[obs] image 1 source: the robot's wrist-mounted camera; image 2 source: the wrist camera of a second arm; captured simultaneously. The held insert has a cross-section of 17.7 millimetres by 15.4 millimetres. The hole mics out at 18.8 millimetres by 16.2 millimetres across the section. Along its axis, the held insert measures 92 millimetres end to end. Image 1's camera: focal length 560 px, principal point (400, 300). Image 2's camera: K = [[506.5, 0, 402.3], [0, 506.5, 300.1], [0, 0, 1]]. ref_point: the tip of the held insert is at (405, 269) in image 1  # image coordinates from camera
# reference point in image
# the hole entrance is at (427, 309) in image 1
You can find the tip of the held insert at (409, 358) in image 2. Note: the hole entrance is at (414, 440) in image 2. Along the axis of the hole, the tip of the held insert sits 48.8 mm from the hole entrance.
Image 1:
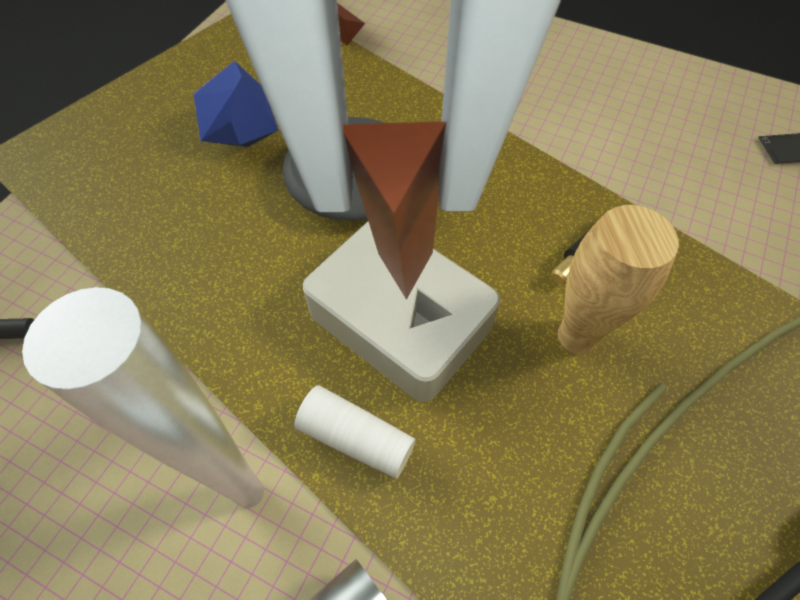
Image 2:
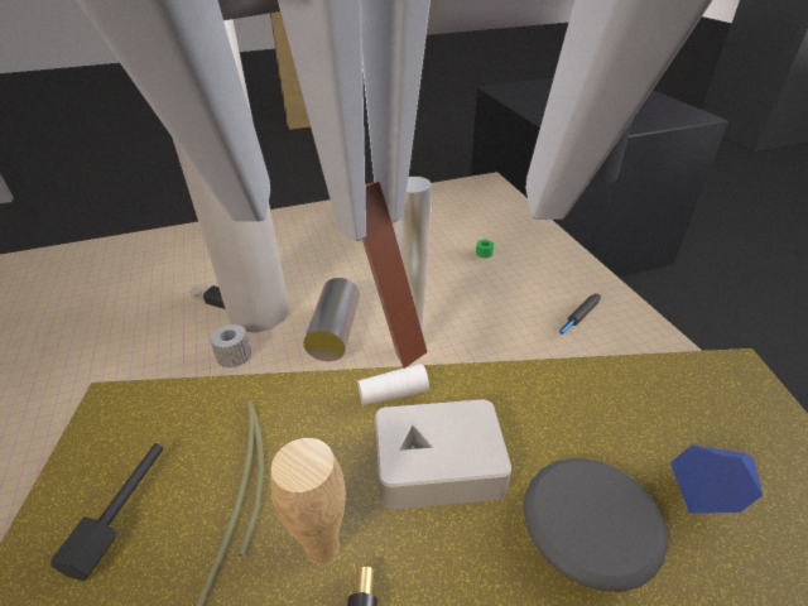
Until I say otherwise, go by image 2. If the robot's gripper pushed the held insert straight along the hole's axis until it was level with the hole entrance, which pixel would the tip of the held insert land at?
(410, 418)
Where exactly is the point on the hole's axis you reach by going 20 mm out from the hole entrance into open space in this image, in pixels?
(414, 417)
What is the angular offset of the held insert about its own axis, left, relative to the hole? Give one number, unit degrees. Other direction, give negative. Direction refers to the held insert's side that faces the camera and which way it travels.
-40
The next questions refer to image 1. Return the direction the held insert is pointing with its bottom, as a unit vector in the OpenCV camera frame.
[0.03, 0.15, 0.99]
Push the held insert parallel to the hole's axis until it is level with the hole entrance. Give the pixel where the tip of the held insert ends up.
(404, 337)
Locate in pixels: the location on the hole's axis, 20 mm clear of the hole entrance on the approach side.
(429, 283)
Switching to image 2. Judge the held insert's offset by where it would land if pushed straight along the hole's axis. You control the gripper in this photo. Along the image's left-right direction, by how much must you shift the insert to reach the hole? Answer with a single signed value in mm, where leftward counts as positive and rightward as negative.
-2.5 mm
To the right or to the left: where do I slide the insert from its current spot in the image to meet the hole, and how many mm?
To the right, 2.5 mm
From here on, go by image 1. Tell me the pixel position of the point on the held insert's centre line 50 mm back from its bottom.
(400, 225)
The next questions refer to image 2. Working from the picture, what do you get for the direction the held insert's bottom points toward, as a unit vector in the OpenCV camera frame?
[0.25, 0.90, 0.35]
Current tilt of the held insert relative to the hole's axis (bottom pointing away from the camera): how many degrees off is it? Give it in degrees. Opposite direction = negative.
-17
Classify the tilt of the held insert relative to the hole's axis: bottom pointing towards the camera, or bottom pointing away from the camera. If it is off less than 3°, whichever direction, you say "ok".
towards
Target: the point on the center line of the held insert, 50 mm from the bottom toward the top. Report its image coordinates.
(383, 270)
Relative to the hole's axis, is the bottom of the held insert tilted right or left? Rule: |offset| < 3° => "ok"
right
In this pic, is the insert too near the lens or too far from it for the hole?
Too far
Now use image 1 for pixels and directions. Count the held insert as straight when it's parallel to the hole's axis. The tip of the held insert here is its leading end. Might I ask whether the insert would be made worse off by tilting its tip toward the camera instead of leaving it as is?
No
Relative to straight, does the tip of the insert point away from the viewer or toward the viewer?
away
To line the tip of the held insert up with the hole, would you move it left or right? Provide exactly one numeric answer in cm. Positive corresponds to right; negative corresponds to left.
0.85
